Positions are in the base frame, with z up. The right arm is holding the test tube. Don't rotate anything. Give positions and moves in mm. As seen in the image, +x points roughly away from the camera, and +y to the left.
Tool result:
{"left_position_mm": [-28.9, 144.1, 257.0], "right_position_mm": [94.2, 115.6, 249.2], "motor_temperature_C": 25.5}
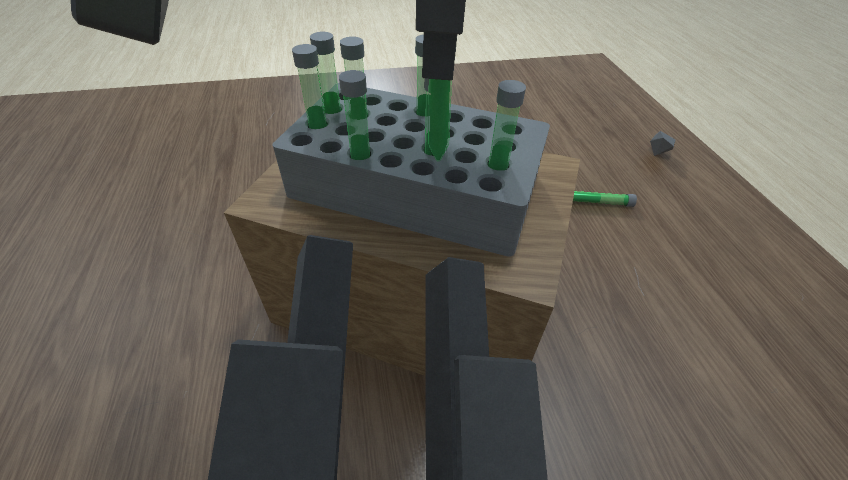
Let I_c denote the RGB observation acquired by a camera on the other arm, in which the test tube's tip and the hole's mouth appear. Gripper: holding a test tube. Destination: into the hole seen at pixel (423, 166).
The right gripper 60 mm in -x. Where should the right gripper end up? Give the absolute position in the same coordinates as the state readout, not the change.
[34.2, 115.6, 249.2]
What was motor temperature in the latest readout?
25.5 C
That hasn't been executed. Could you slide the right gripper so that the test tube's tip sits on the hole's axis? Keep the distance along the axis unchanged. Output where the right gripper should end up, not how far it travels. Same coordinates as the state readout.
[96.3, 123.1, 249.2]
